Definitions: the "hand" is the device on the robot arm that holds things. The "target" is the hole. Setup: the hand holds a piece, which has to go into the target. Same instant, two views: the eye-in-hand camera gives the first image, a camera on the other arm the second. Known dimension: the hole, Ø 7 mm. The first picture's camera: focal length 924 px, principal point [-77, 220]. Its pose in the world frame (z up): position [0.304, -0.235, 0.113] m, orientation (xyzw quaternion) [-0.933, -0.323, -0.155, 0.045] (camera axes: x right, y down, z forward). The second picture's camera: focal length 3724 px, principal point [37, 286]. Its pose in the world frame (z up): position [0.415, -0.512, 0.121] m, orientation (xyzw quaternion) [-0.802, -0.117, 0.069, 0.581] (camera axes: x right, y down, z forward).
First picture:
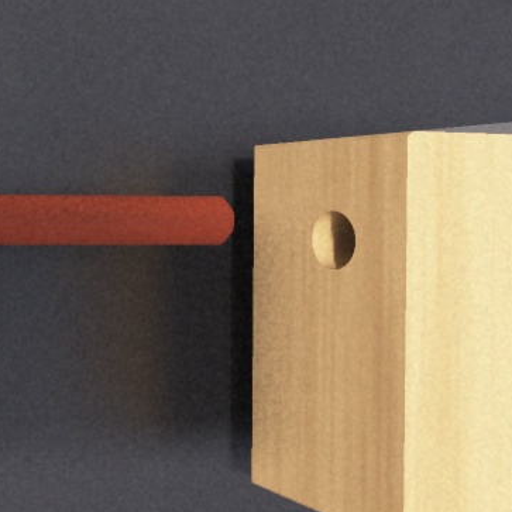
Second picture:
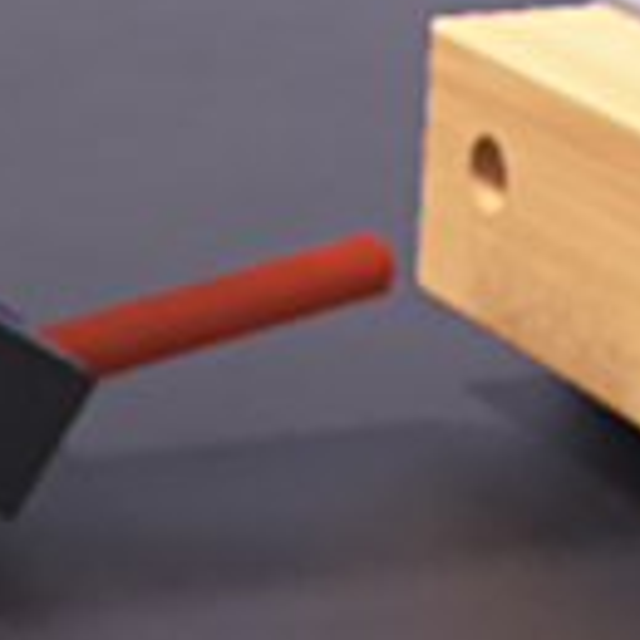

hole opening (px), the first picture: [333, 240]
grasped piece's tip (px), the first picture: [226, 220]
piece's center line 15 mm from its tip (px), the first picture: [110, 220]
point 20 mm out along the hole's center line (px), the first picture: [188, 242]
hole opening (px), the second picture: [487, 171]
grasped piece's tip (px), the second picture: [385, 260]
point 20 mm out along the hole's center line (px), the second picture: [290, 191]
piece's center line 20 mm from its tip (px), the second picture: [187, 318]
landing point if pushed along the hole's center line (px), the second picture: [470, 250]
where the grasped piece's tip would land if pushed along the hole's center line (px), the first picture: [285, 220]
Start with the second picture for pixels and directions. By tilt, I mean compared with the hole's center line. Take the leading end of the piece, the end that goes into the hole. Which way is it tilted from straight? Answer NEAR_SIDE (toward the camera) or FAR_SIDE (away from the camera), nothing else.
NEAR_SIDE
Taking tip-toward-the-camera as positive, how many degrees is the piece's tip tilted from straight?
4 degrees
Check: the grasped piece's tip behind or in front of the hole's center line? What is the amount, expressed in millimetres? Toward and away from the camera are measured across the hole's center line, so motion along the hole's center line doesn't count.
4.8 mm behind
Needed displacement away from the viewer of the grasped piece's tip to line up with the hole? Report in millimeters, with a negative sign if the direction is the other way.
-4.8
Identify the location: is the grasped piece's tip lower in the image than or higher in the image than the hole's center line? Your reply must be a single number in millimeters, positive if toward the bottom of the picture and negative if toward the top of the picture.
7.0
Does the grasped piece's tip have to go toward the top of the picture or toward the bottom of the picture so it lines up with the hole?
up
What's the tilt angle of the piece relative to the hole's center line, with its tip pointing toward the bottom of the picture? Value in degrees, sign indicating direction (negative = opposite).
-10
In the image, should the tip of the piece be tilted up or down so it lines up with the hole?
down
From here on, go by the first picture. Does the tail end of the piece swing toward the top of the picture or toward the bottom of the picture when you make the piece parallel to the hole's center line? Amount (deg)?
1 degree down
